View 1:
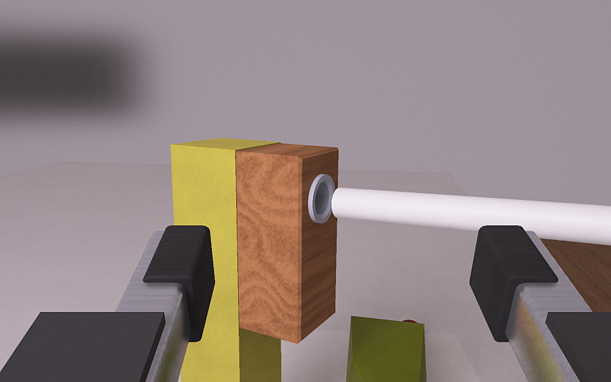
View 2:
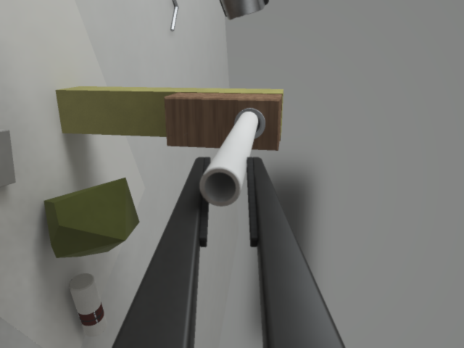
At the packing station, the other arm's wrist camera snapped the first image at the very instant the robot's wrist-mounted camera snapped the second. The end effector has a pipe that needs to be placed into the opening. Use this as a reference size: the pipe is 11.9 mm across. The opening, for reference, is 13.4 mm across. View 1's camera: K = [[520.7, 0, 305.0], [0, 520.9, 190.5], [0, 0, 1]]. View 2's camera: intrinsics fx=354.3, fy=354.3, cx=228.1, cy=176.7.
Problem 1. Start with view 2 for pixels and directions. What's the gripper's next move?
Tilt the pipe's tail end 3 deg left, pivoting on its leading end. Shift the pipe 3.5 mm down in the image. Then guide it straight in.
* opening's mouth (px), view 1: (324, 199)
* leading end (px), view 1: (338, 202)
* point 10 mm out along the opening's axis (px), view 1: (346, 201)
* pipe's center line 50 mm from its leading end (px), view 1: (468, 213)
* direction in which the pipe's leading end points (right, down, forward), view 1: [-0.86, -0.06, 0.51]
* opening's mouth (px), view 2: (249, 124)
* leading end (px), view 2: (248, 121)
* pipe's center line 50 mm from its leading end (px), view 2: (241, 136)
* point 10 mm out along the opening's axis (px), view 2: (247, 127)
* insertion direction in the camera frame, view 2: [0.16, -0.32, 0.93]
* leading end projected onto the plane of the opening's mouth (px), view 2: (249, 118)
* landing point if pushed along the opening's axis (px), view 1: (320, 200)

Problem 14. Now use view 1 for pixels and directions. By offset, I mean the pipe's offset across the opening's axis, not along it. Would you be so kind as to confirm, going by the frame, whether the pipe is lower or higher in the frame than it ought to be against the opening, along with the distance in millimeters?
Lower, 0.7 mm

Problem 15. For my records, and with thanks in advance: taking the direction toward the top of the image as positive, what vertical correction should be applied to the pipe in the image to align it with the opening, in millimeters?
+0.7 mm

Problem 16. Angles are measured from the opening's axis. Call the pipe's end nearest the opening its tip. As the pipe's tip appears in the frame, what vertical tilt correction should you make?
Tip tilted up
